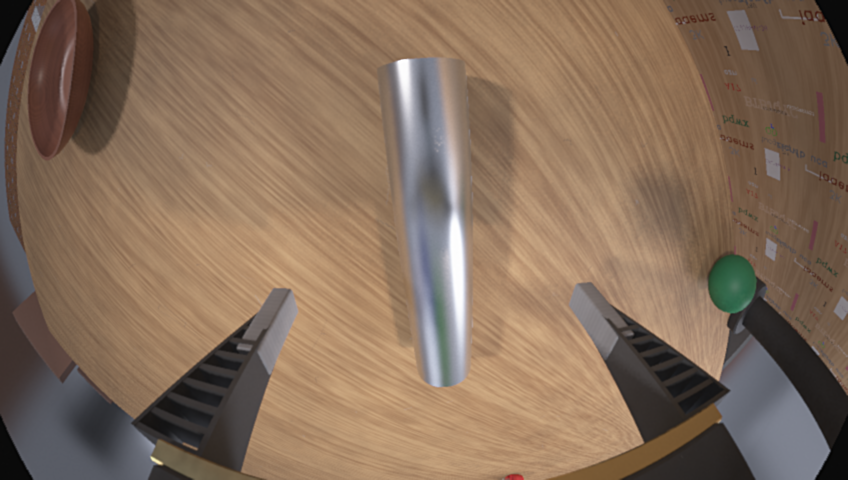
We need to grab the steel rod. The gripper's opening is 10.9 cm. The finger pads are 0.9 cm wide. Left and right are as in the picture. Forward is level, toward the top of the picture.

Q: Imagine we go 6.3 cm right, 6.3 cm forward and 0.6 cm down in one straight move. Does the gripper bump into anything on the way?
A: No
